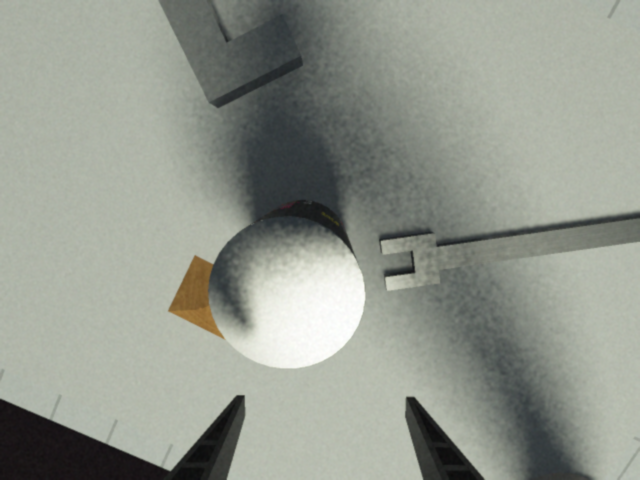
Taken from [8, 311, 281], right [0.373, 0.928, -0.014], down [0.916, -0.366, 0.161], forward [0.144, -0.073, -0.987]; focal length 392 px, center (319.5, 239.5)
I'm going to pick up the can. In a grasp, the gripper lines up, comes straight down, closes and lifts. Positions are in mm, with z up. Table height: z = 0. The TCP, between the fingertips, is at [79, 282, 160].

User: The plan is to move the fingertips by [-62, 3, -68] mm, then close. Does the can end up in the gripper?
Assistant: No
